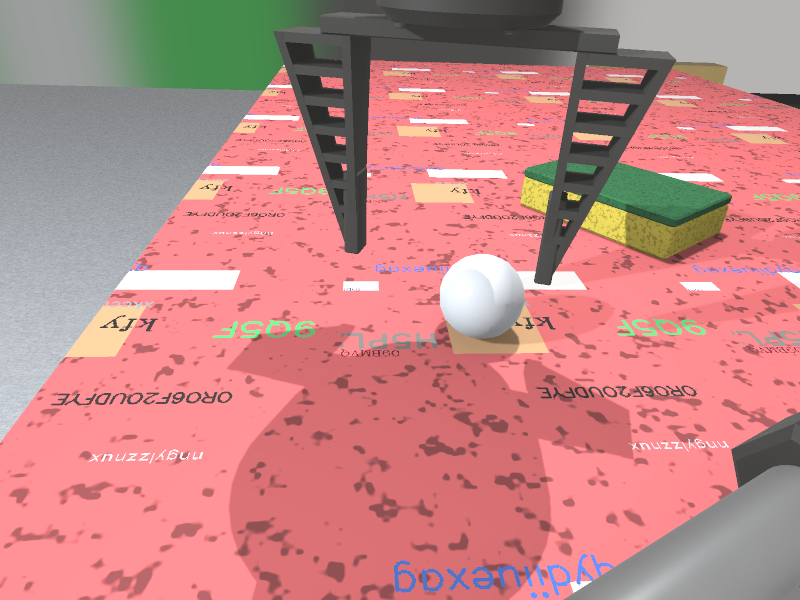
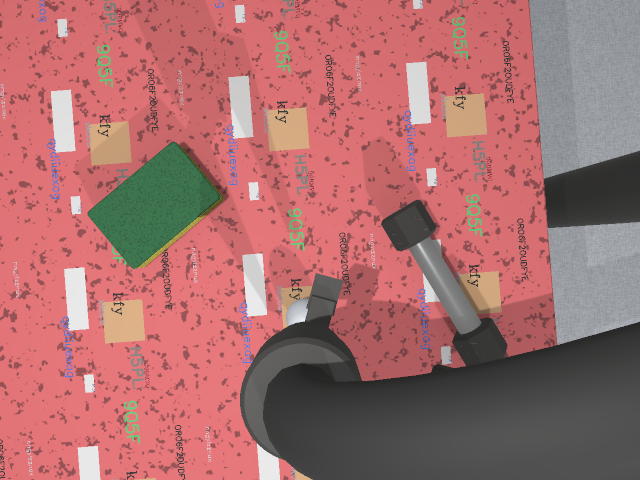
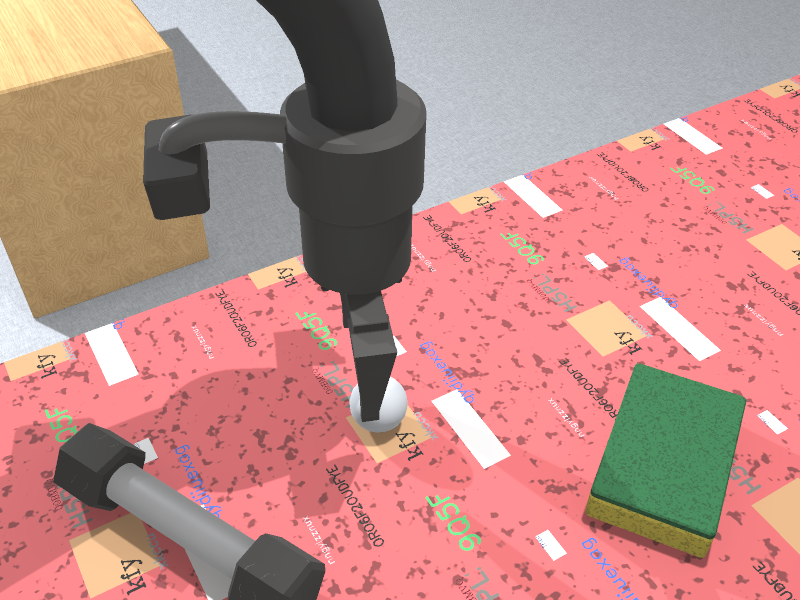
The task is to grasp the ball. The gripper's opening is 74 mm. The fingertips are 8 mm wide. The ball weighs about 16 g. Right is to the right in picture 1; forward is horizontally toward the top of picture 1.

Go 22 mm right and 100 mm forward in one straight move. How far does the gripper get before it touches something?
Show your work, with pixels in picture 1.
Path of the gripper's tip: [445, 263] to [471, 186]
Height above the table: 37 mm to 37 mm
Nothing is in the way.
Answer: All the way
